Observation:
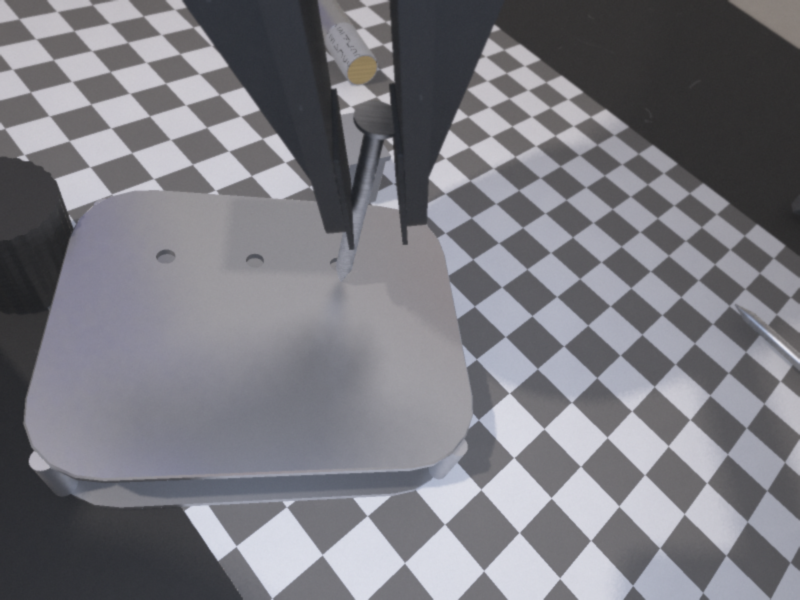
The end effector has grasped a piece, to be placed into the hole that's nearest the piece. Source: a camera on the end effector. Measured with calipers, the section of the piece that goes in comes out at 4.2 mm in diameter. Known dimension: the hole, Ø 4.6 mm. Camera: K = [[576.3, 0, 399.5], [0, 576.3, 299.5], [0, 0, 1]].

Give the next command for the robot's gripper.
Swing the piece's rear end 3° away from the camera, pivoting on its leading end. Shift the piece 1.5 mm left and 5.3 mm away from the camera. Then guide it straight in.
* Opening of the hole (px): [338, 264]
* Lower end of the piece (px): [340, 280]
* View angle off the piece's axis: 34°
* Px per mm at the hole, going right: 3.7
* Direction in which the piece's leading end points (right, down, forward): [-0.21, 0.52, 0.83]
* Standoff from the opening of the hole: 0.2 mm
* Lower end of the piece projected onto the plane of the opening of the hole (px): [340, 280]
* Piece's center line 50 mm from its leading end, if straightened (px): [374, 129]
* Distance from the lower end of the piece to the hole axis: 5.5 mm
